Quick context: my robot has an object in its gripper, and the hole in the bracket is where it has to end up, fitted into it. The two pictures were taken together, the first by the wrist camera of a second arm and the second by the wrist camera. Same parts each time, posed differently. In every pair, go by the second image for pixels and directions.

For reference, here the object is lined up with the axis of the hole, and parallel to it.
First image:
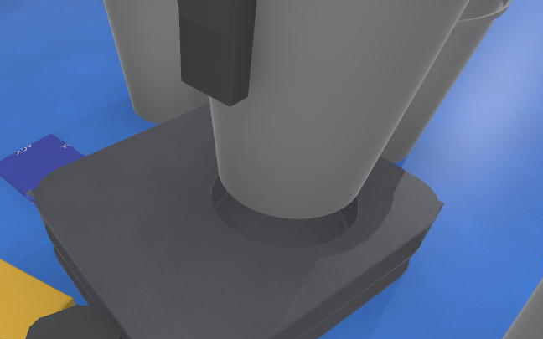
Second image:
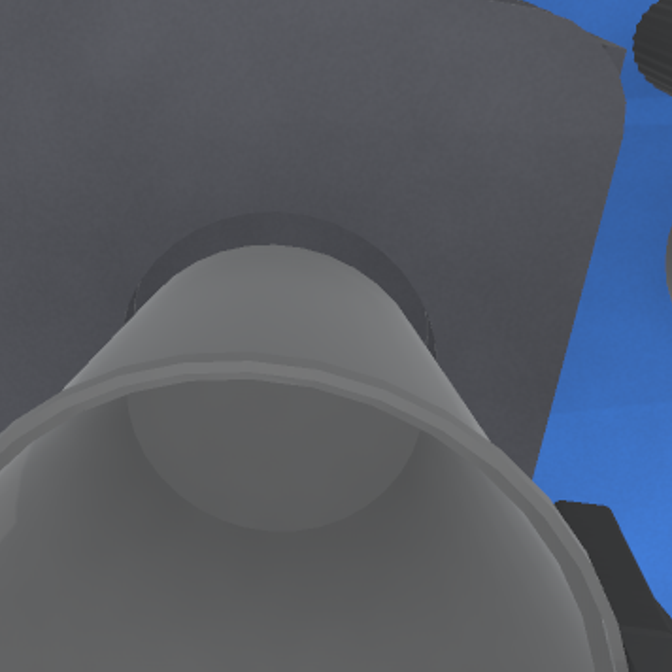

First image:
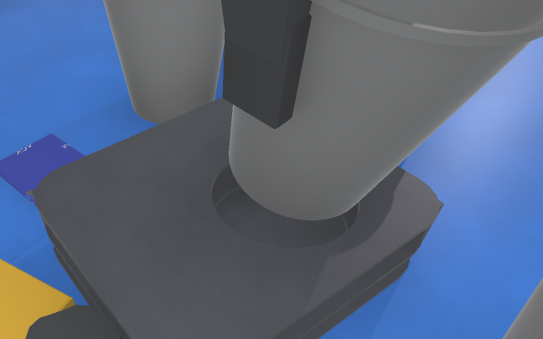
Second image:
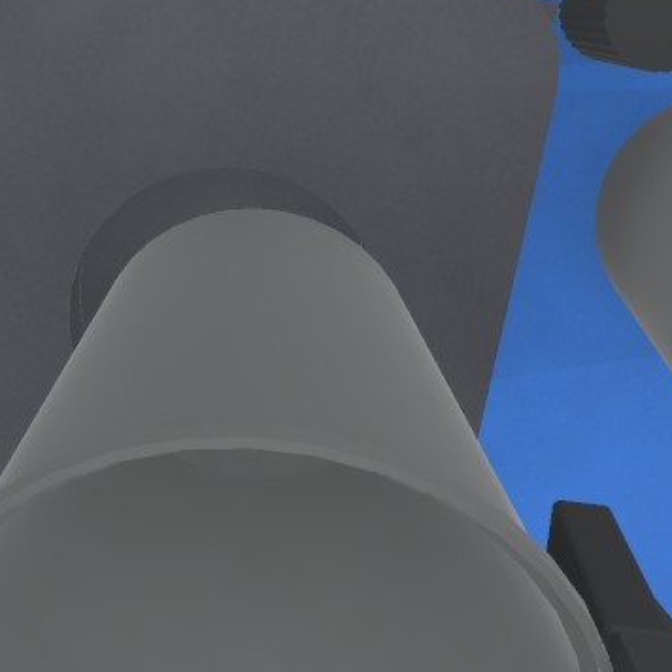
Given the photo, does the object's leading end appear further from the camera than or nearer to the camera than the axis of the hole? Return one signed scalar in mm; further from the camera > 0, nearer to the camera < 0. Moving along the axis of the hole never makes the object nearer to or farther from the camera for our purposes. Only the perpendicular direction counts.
0.8

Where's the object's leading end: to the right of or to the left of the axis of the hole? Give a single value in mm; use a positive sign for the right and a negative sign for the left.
4.0

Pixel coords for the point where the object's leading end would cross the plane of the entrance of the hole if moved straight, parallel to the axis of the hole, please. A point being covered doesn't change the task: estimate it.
(251, 327)

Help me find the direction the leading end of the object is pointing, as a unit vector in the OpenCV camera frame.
[0.10, -0.34, 0.93]

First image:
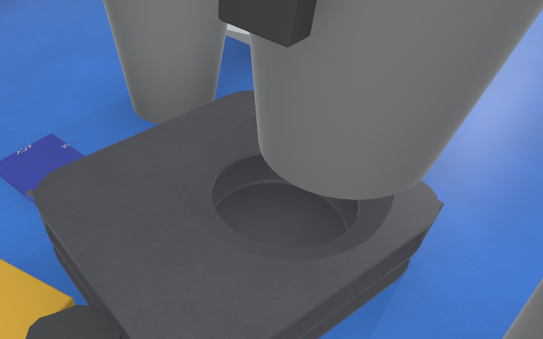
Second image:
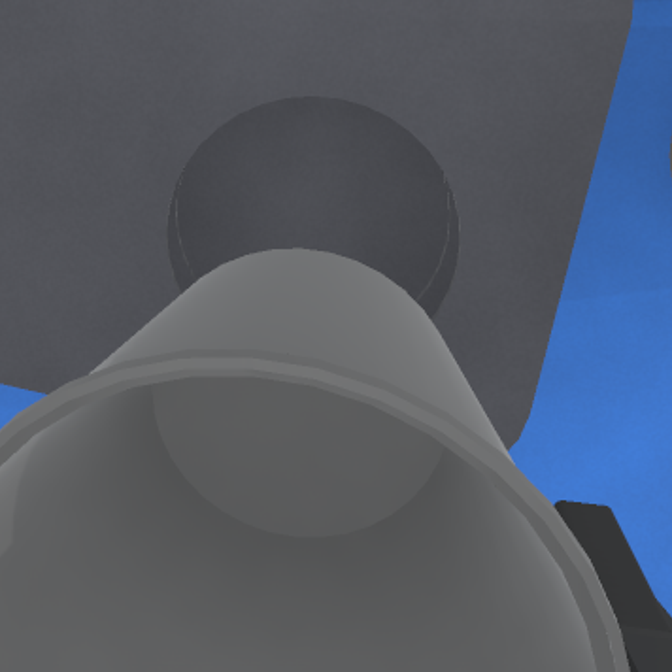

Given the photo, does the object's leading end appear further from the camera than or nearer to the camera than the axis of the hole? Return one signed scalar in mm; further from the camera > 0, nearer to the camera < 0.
15.4

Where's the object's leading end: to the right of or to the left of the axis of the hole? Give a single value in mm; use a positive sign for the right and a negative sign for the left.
-1.5

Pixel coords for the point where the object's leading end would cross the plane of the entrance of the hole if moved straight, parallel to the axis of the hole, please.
(300, 326)

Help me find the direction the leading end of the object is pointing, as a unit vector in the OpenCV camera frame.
[0.20, -0.18, 0.96]
